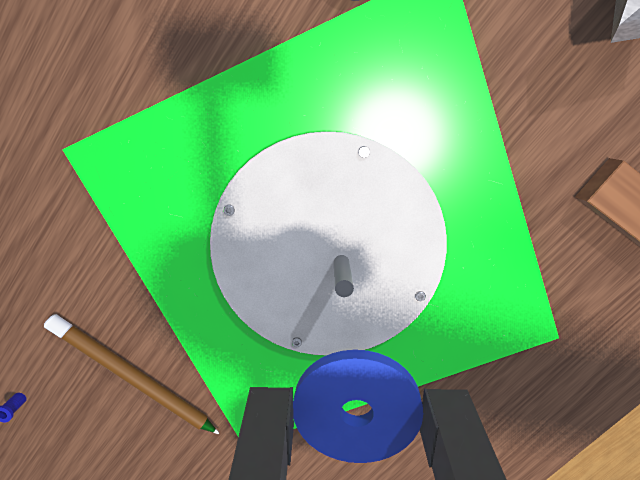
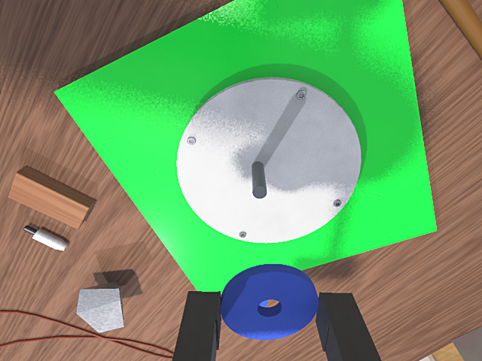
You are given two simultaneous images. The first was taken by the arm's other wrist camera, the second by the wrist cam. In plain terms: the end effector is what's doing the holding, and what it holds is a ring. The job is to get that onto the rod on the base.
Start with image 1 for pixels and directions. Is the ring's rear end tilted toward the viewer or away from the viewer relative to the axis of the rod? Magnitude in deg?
1 degree away
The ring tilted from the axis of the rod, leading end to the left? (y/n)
no
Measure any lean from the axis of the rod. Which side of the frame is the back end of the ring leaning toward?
Left
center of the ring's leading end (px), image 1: (356, 402)
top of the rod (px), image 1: (344, 288)
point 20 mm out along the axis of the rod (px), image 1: (346, 306)
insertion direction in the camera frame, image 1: [0.01, -0.31, 0.95]
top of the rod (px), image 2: (259, 192)
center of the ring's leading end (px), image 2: (268, 298)
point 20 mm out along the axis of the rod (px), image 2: (261, 209)
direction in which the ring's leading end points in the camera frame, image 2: [-0.05, -0.46, 0.88]
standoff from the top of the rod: 86.6 mm
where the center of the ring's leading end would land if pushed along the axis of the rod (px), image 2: (259, 192)
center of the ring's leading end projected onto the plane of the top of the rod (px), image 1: (344, 288)
